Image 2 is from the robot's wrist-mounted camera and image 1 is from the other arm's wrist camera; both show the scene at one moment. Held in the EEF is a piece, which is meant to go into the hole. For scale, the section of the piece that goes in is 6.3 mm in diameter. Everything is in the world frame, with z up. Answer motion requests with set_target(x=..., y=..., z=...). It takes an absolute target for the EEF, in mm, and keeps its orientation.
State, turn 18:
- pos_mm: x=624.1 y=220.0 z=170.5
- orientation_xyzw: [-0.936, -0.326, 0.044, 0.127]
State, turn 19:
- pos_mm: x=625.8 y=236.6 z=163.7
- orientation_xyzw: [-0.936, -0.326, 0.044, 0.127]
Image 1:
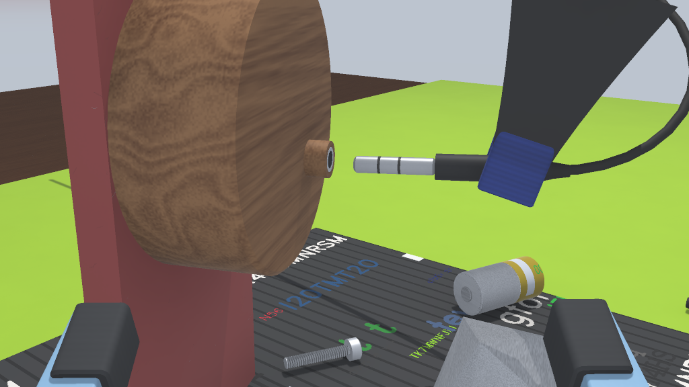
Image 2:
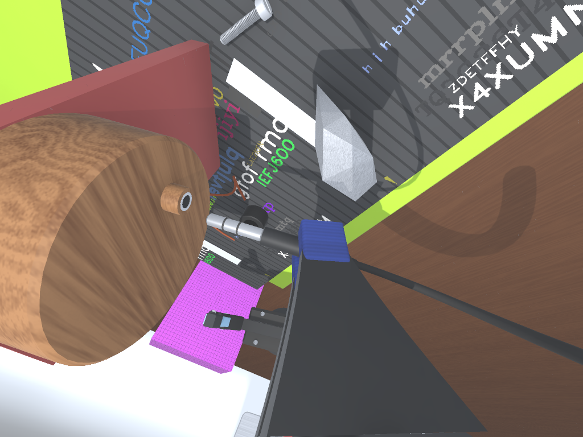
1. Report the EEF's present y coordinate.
236.6
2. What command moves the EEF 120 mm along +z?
set_target(x=625.8, y=236.6, z=283.7)
